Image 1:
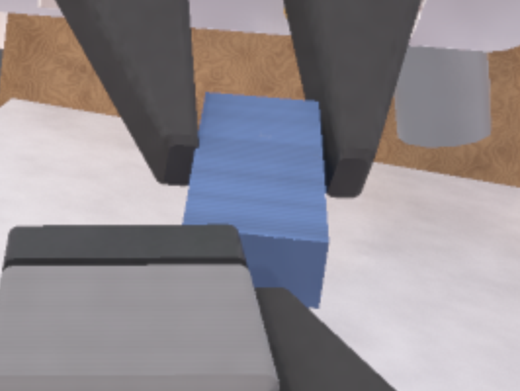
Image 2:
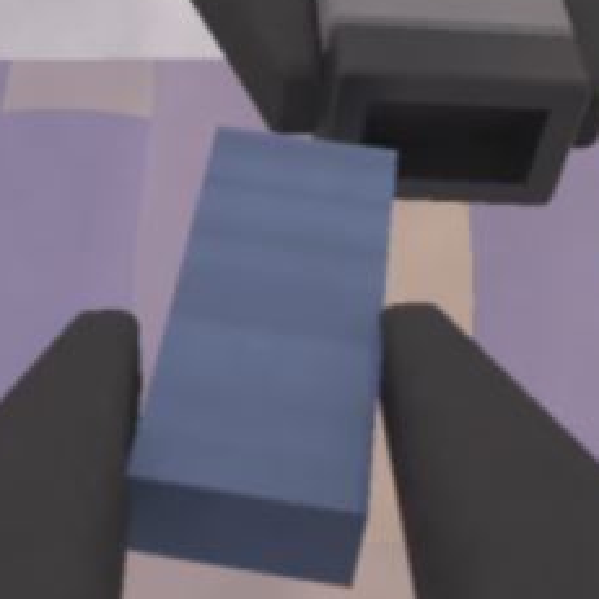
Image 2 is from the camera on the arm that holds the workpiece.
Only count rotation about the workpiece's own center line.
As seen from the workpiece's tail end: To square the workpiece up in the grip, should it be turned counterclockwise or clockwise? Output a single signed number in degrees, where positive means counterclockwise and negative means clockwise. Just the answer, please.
4

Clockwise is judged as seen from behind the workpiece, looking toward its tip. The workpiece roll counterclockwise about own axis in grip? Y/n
No

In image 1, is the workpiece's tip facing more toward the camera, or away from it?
Toward

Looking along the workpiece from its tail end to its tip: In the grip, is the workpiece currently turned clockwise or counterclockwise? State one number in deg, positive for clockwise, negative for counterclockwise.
4
